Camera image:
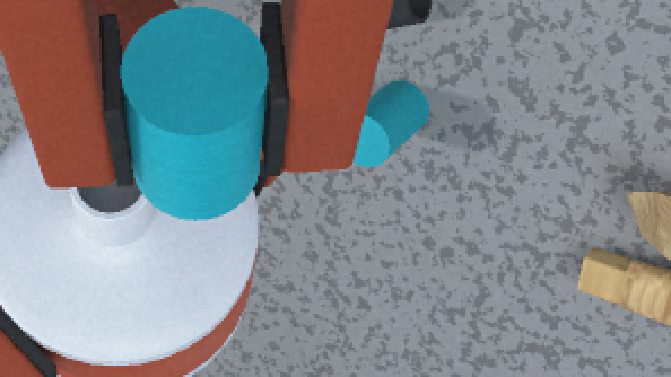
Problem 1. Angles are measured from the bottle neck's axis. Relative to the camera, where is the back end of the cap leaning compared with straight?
Away from the camera
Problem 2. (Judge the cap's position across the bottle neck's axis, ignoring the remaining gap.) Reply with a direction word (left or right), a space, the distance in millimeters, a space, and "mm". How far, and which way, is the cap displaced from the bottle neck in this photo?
right 12.0 mm
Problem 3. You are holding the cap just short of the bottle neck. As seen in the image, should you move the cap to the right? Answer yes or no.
No
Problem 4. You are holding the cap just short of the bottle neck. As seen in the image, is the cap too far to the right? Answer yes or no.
Yes
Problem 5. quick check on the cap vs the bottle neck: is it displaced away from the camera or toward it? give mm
toward the camera, 3.0 mm
